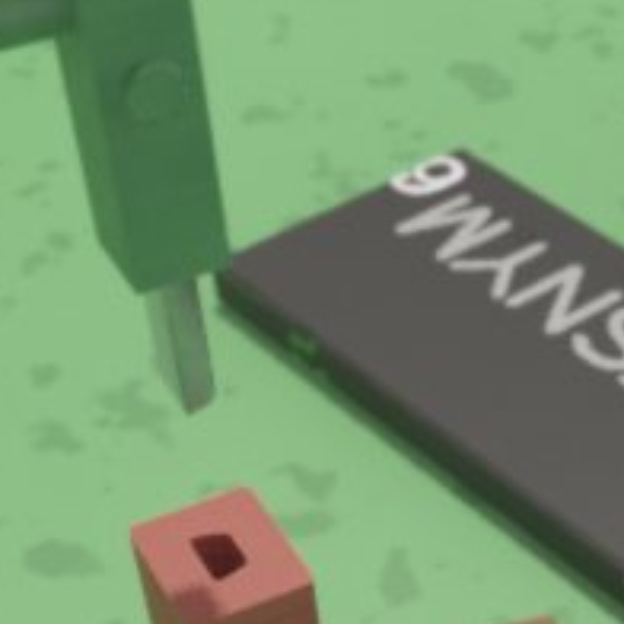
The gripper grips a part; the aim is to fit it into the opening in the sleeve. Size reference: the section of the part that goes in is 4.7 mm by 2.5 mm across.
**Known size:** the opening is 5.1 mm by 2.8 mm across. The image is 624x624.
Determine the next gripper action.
It's lined up and straight, so push it straight in.

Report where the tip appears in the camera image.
(190, 395)

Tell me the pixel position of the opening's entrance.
(219, 553)

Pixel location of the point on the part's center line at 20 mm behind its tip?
(137, 109)

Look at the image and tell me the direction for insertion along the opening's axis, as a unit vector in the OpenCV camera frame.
[0.00, 0.67, 0.74]

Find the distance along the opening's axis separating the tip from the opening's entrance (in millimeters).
13.8 mm

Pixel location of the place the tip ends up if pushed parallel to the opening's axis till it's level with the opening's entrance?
(220, 553)
